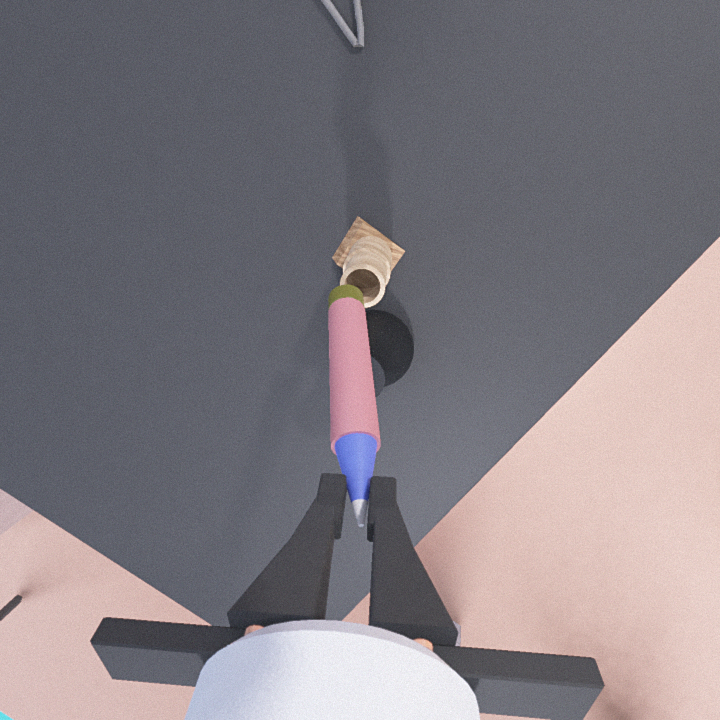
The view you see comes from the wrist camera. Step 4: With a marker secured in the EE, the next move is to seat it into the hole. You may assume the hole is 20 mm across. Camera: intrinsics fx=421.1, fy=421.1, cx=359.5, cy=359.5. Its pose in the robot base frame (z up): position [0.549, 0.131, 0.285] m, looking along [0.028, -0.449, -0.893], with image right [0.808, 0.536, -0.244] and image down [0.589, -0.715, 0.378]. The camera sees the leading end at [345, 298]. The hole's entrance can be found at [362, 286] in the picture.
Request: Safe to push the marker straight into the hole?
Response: No. Tilt the marker's rear end 13.4° left and 12.9° closer to the camera, pivoting on its leading end. Move the marker 6.6 mm right and 5.1 mm closer to the camera. Then slide it straight in.

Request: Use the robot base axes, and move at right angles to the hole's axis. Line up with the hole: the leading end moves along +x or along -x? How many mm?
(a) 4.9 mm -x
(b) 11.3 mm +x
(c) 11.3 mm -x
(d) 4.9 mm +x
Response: d

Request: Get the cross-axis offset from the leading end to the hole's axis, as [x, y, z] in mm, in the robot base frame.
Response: [4.9, 6.7, -0.9]

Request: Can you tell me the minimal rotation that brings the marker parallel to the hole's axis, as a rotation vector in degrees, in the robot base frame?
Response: [-9, -16, 2]

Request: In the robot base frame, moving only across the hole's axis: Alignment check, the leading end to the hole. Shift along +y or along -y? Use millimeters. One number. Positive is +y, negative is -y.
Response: 6.7

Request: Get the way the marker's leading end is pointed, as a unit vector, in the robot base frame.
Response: [-0.45, 0.15, -0.88]

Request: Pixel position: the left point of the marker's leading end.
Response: [330, 295]

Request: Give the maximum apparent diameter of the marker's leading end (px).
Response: 31 px

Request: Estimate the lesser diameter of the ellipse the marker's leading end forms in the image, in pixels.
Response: 25 px

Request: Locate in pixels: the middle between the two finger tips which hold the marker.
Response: [358, 484]

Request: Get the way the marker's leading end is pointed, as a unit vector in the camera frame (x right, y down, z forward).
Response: [-0.06, -0.70, 0.71]

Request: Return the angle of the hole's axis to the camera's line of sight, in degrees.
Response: 19.4°

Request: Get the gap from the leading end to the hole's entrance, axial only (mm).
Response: 11.4 mm

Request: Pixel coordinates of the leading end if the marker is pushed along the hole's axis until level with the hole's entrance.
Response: [348, 291]

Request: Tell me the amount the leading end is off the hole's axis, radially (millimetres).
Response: 8.3 mm
